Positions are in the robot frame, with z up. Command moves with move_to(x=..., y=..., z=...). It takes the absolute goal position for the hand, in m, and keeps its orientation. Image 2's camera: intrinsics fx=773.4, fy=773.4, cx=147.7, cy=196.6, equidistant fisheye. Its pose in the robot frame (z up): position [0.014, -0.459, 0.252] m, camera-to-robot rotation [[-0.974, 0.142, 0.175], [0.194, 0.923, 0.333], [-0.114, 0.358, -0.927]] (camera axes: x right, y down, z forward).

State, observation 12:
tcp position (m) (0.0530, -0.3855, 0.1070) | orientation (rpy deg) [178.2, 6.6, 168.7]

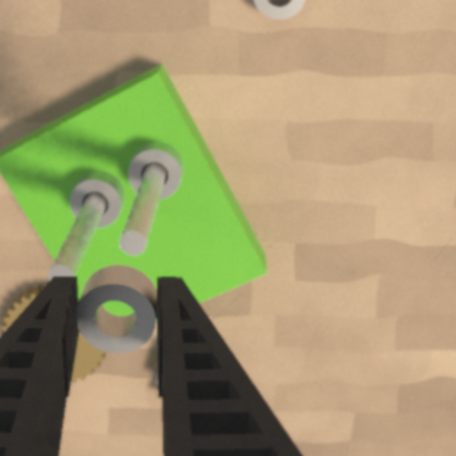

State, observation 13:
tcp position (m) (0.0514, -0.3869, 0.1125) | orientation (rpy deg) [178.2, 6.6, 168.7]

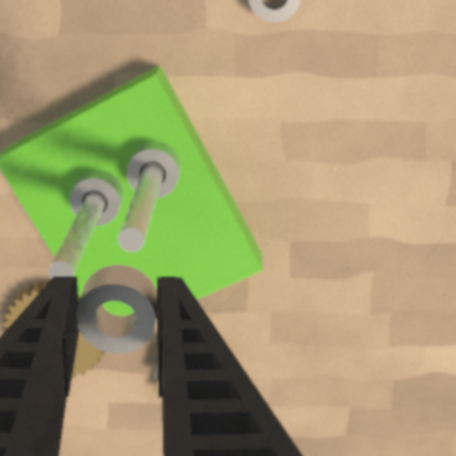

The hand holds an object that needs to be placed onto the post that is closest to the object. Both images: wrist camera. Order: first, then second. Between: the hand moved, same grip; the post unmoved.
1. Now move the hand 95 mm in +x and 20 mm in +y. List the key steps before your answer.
Now at (0.0514, -0.3869, 0.1125)
Move by (0.0950, 0.0200, 0.0000)
x: 0.0514 + 0.0950 = 0.1464
y: -0.3869 + 0.0200 = -0.3669
z: 0.1125 + 0.0000 = 0.1125
=> move_to(x=0.1464, y=-0.3669, z=0.1125)
